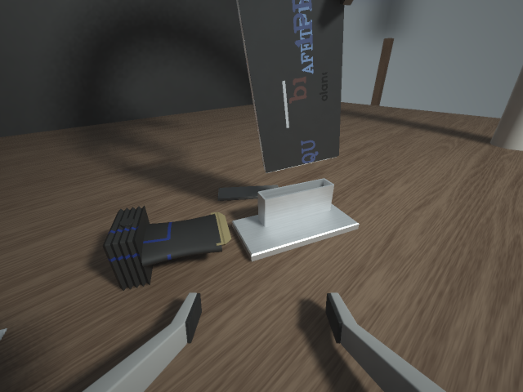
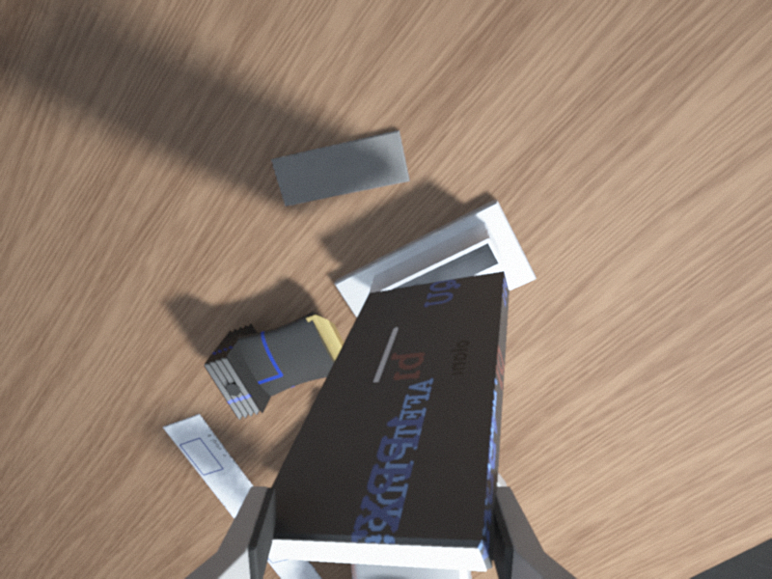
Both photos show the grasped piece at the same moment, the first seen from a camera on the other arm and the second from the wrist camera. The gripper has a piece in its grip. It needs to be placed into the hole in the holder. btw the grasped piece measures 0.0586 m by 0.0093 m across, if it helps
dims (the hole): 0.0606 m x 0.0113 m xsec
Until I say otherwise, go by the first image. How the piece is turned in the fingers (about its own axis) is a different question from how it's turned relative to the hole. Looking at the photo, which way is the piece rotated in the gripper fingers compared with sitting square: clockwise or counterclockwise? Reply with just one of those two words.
counterclockwise
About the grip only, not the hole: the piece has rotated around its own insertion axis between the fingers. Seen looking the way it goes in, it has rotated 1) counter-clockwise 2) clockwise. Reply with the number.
1
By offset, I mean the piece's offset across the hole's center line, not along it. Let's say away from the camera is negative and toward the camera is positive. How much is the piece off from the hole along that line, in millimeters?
-5.4 mm
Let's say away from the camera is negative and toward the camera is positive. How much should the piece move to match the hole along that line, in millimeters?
+5.4 mm
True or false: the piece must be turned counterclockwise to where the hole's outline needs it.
True
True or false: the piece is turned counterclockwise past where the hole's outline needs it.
False
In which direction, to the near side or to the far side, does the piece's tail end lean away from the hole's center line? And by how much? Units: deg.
7 deg to the near side
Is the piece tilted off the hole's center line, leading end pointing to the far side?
yes
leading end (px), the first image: (301, 162)
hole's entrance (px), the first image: (297, 188)
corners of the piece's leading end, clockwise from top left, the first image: (264, 169), (333, 153), (337, 156), (266, 173)
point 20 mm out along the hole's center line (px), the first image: (298, 164)
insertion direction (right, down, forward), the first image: [0.00, 0.88, 0.48]
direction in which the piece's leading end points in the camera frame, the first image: [0.15, 0.82, 0.56]
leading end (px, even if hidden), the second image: (436, 290)
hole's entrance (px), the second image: (432, 281)
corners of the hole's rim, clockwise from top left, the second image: (370, 298), (488, 242), (499, 263), (382, 317)
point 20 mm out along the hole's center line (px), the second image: (431, 301)
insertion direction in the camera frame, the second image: [0.12, -0.42, 0.90]
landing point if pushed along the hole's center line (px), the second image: (437, 271)
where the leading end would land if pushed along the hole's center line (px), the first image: (299, 185)
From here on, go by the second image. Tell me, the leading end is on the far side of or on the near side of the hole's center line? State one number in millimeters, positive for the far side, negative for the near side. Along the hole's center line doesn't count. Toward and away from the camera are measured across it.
-5.3
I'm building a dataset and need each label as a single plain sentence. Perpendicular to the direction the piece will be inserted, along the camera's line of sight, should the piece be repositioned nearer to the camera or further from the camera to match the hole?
It should be repositioned further from the camera.
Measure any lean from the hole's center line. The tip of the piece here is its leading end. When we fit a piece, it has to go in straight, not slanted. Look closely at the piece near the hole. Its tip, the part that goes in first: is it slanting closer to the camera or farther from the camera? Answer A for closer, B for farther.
A
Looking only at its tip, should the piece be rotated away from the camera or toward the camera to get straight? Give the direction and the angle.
Away from the camera, 7°
